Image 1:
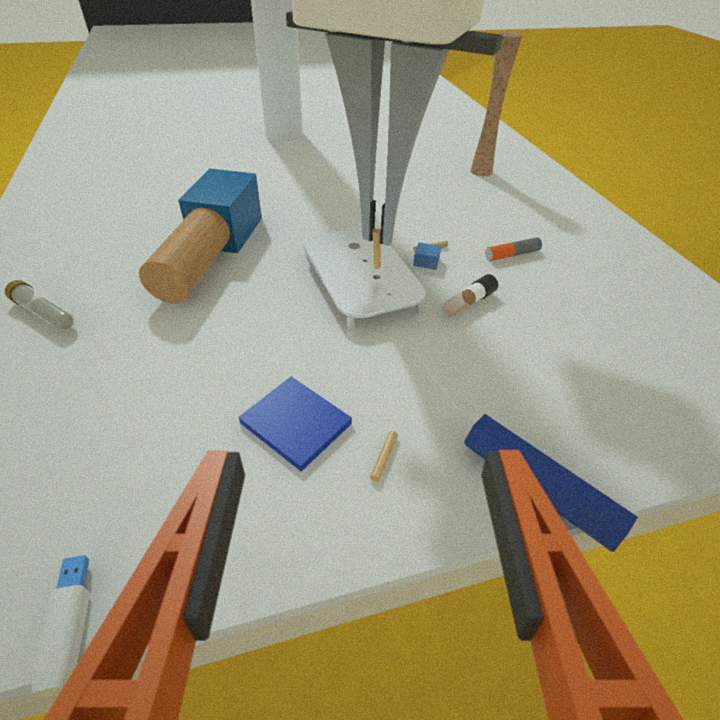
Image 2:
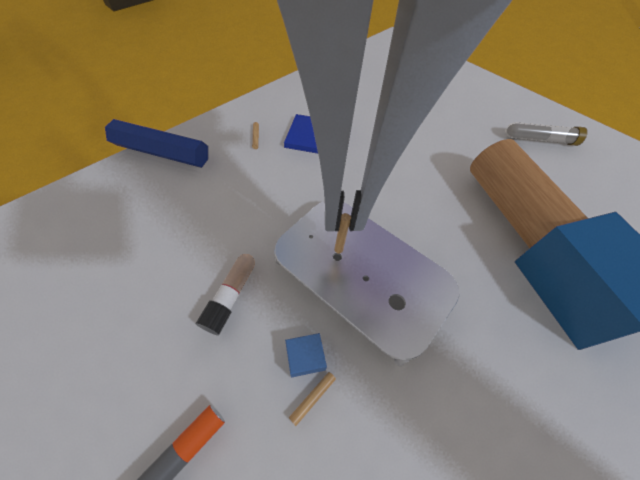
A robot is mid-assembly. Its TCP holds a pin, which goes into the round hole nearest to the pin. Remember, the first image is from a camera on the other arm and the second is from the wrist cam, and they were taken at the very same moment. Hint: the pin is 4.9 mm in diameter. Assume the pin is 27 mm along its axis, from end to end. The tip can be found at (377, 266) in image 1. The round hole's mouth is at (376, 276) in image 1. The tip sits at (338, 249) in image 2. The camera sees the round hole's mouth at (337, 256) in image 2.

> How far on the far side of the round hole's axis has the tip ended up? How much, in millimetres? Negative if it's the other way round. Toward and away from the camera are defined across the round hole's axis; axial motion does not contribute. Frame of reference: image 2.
-0.1

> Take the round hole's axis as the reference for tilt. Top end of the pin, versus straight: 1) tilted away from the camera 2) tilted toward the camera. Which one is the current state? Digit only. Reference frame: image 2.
1

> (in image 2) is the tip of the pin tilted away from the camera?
no
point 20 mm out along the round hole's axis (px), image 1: (378, 250)
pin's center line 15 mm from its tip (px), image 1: (376, 247)
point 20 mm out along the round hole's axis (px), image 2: (340, 237)
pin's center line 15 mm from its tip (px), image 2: (342, 232)
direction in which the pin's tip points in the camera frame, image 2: [-0.05, 0.60, 0.80]
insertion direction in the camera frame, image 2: [-0.01, 0.54, 0.84]
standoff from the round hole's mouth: 7.8 mm
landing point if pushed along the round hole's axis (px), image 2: (337, 256)
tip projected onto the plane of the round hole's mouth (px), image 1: (376, 276)
